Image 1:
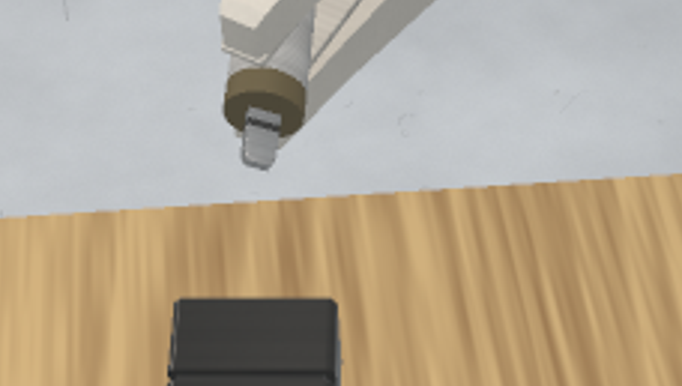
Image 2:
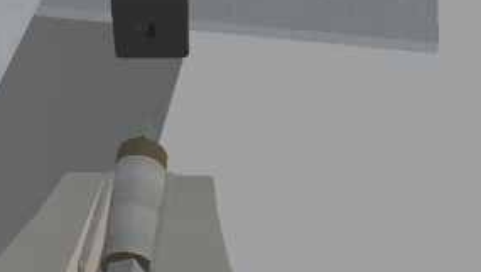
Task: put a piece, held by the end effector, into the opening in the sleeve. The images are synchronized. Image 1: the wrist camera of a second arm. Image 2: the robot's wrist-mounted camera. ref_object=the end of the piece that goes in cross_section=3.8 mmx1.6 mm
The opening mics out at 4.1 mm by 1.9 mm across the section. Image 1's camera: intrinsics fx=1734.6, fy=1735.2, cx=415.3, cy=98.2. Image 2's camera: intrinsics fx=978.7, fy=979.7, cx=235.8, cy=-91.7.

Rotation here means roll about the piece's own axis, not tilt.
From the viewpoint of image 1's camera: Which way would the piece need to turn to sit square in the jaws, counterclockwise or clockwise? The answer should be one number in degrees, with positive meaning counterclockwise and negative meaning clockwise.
22
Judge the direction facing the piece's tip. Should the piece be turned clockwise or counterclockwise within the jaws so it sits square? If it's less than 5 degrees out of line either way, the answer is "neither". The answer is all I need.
counterclockwise
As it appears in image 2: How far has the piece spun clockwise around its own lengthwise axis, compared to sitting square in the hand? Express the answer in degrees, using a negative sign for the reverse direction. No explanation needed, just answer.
-22
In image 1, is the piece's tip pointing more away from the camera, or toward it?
toward
